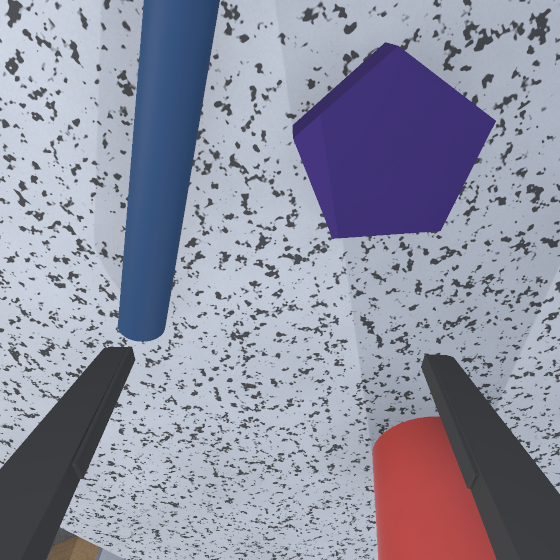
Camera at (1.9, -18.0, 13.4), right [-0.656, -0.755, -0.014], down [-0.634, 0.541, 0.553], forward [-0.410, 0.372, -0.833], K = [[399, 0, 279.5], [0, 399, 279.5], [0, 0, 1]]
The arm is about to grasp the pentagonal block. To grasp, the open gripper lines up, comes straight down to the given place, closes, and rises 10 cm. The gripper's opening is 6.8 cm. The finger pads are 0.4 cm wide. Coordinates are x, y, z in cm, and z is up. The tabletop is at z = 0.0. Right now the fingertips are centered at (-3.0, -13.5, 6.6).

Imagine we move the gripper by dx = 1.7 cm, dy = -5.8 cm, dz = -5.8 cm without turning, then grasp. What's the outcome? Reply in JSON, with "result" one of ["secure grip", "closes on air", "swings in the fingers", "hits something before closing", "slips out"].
{"result": "slips out"}

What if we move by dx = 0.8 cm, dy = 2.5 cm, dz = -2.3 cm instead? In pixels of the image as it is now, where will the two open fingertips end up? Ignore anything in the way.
(83, 322) and (310, 327)
